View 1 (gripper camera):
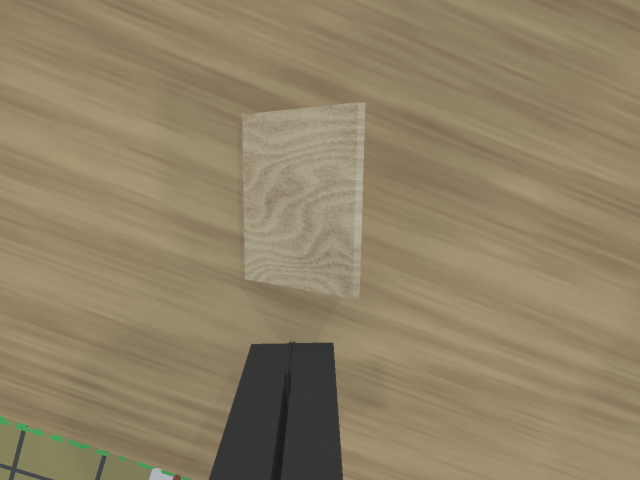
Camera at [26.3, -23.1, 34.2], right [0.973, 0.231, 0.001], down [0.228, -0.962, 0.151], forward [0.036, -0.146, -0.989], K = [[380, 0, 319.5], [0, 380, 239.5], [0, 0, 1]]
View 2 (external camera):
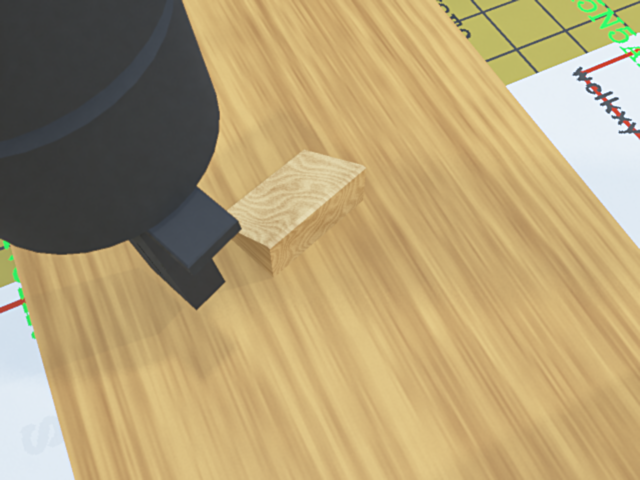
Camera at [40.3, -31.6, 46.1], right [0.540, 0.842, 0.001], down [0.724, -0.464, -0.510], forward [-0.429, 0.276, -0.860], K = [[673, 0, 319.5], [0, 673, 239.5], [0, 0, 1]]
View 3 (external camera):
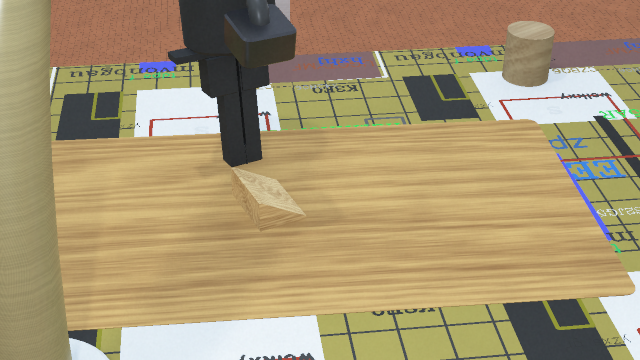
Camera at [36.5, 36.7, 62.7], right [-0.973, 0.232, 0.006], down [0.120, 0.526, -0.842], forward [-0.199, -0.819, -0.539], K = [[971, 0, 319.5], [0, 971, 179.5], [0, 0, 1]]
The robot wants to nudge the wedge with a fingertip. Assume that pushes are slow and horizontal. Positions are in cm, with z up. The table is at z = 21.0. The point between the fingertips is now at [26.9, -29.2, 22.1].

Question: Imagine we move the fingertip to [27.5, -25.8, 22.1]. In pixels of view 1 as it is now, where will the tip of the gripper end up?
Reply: [334, 270]

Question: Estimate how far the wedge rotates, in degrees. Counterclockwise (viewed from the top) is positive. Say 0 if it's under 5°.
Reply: 6
